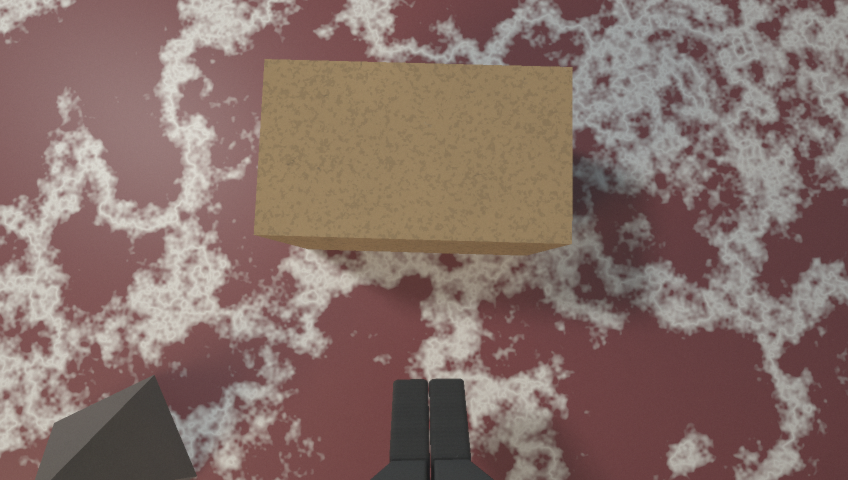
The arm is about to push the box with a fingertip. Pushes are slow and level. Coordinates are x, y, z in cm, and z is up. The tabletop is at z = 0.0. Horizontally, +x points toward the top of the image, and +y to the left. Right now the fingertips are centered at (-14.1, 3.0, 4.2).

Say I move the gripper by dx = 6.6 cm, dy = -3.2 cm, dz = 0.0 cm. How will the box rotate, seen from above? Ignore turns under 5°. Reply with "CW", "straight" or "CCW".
CCW

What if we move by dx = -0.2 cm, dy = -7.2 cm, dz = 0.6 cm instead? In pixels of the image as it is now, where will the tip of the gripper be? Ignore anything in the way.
(684, 417)

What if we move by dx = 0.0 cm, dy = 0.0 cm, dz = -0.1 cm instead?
(429, 404)

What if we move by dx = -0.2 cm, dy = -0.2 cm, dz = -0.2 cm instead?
(436, 411)
